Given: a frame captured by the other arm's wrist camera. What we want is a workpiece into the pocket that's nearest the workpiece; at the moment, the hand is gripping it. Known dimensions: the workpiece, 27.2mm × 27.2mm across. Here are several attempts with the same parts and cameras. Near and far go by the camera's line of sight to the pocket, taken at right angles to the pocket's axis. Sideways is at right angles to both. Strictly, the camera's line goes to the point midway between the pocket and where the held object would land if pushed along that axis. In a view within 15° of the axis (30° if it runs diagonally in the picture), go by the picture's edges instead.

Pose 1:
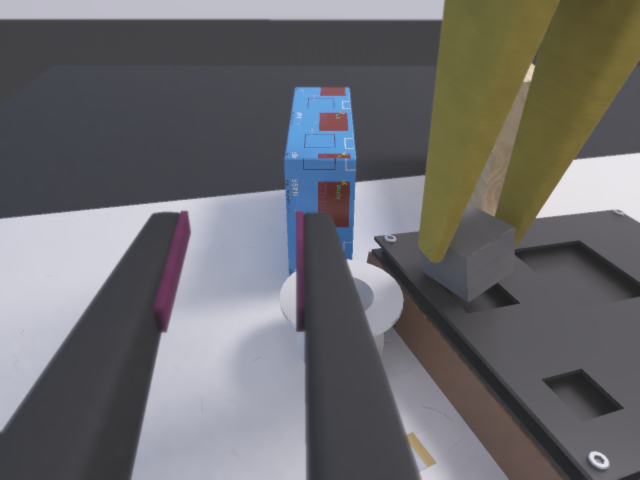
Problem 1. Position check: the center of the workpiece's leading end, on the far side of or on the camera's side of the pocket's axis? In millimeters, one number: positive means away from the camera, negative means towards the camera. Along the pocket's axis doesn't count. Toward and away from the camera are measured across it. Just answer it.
+2.9
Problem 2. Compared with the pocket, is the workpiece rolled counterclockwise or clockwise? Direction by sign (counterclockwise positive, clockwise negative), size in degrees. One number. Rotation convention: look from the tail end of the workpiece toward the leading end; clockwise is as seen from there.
+11
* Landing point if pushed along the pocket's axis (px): (464, 281)
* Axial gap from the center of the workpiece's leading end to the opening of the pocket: 5.3 mm

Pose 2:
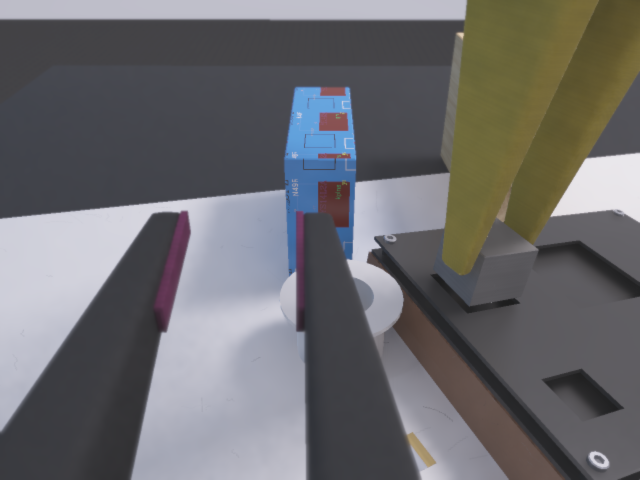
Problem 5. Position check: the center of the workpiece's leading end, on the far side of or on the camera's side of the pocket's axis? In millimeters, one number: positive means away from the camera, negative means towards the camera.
+0.3
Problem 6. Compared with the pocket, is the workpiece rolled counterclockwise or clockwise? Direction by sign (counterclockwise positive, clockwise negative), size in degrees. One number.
0
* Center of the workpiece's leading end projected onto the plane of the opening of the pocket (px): (474, 288)
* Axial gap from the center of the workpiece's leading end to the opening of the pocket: 2.5 mm

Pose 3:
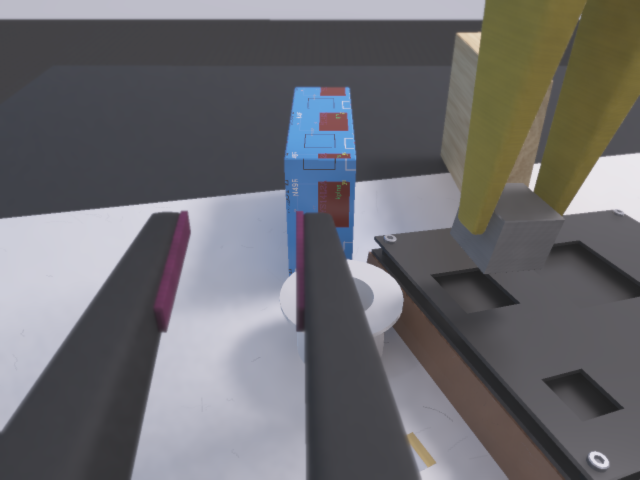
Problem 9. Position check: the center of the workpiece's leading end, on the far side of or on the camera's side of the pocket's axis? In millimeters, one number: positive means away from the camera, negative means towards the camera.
-4.4
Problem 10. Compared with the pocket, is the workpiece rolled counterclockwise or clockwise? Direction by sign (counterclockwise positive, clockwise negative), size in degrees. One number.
-5
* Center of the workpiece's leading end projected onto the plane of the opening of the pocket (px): (479, 296)
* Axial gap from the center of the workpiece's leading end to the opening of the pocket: 22.6 mm

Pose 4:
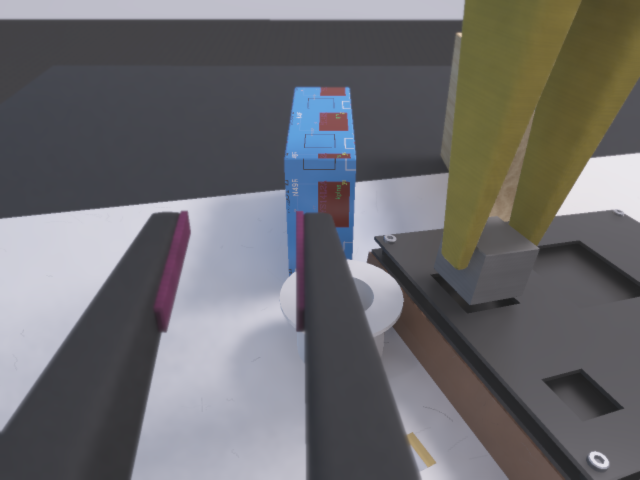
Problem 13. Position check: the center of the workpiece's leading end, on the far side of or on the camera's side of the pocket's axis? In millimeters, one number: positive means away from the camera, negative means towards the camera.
0.0
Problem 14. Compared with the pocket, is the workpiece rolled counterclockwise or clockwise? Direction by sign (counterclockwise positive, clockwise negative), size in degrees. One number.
0
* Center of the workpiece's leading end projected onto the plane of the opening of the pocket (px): (474, 288)
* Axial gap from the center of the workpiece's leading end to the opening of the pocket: 3.4 mm

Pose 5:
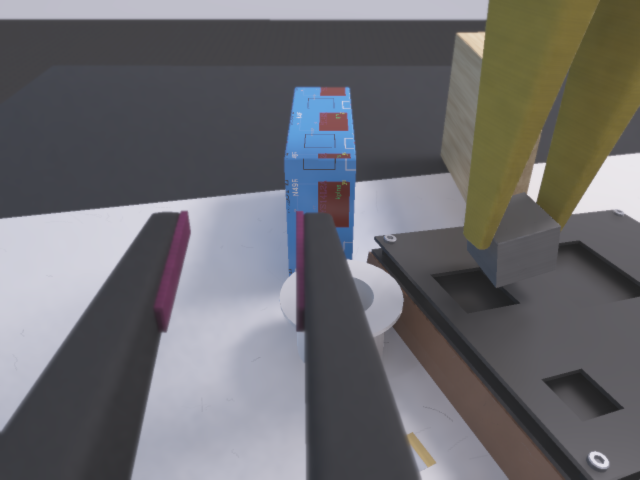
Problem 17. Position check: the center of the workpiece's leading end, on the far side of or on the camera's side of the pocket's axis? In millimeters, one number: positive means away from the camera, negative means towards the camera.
+14.4
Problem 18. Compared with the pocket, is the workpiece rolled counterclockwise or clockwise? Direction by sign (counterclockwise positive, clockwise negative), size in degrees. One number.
-9
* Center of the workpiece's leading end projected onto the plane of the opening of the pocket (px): (502, 280)
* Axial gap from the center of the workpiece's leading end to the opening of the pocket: 10.9 mm

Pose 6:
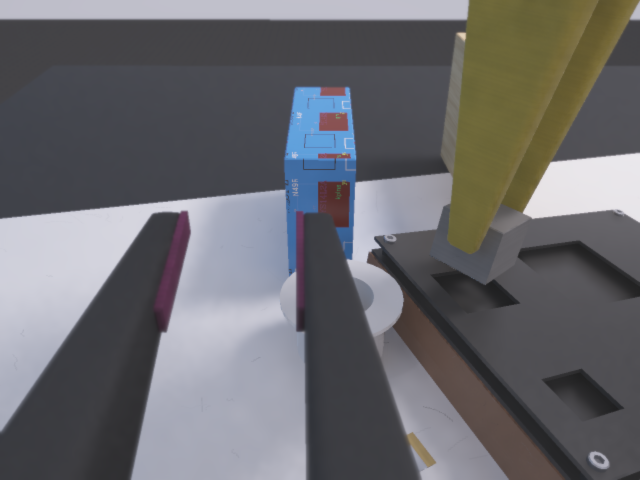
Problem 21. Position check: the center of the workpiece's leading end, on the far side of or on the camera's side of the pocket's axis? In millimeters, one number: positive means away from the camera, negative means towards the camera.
+4.2
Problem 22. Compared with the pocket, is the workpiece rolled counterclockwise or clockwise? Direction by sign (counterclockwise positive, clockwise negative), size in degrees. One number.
+24
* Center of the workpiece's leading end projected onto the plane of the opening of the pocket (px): (465, 280)
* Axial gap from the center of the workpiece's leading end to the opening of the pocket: 10.5 mm

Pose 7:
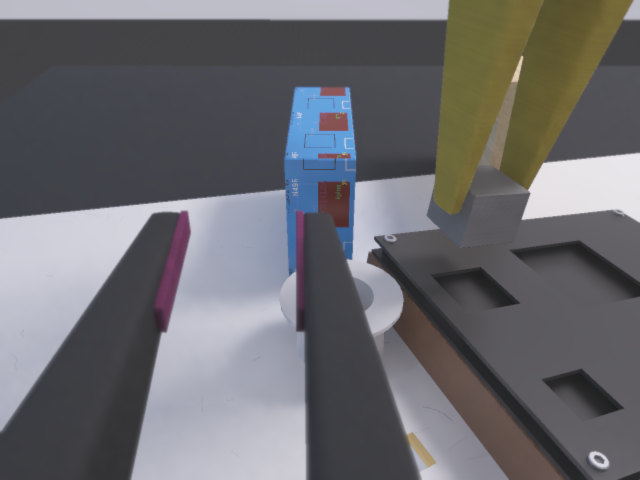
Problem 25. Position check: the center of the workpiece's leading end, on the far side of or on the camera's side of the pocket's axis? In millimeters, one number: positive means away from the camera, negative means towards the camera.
+10.0
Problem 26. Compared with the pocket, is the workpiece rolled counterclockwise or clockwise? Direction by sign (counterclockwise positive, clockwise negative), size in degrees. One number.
-2
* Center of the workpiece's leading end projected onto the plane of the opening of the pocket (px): (456, 270)
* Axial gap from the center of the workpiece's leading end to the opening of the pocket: 21.8 mm

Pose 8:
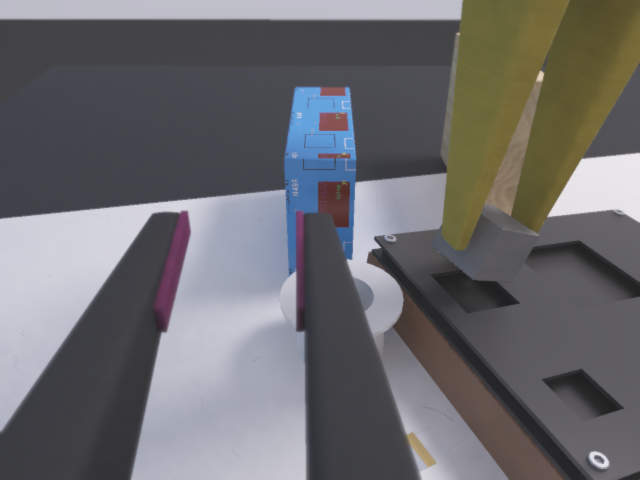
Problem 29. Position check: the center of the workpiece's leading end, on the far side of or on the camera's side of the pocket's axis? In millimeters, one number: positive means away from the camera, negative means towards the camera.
+4.6
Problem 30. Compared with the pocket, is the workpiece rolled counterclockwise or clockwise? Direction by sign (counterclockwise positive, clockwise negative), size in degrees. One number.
+7
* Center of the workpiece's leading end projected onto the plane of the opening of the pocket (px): (465, 280)
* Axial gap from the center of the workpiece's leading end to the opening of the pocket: 8.5 mm
